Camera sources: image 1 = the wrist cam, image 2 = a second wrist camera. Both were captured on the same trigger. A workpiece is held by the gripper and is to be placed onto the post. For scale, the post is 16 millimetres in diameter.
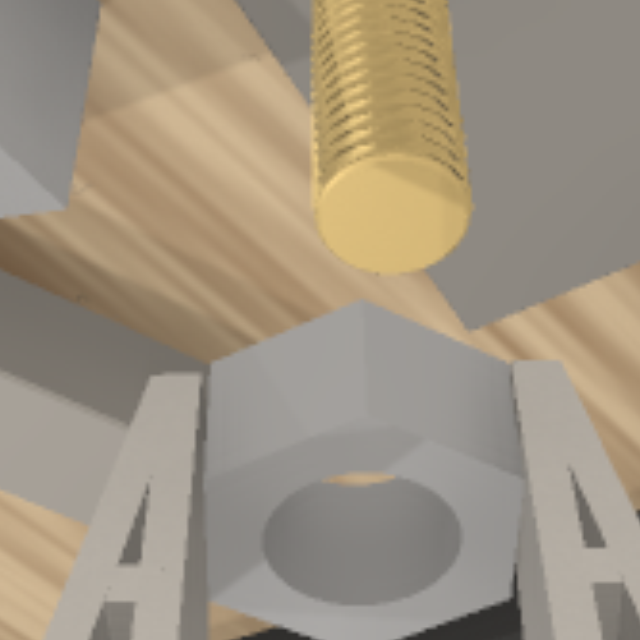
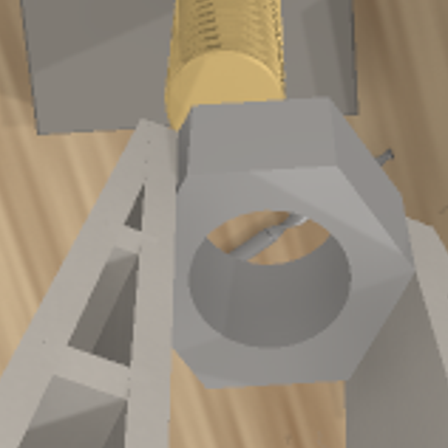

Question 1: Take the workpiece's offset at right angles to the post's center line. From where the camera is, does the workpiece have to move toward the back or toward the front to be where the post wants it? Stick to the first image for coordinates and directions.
front
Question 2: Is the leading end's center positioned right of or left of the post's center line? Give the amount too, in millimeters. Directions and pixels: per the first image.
left, 4 mm
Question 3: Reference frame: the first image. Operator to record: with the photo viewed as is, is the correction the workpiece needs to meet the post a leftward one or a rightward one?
Rightward
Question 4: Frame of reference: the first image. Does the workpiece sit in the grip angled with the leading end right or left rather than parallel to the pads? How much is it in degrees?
0 deg
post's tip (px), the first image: (393, 218)
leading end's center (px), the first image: (358, 421)
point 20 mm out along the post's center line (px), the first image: (402, 362)
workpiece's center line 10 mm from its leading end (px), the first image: (361, 508)
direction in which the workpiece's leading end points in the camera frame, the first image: [-0.03, -0.59, 0.81]
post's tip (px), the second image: (224, 105)
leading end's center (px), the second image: (268, 201)
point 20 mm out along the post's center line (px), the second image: (222, 195)
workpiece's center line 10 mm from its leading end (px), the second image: (269, 258)
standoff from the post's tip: 24 mm
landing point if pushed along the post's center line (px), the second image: (265, 94)
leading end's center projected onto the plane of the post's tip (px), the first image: (351, 247)
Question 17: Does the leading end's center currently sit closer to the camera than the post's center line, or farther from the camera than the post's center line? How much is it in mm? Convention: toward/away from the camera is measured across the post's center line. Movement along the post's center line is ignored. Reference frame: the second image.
closer, 2 mm
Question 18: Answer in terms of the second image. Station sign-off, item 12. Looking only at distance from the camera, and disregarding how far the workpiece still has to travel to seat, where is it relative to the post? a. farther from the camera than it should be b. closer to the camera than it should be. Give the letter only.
b
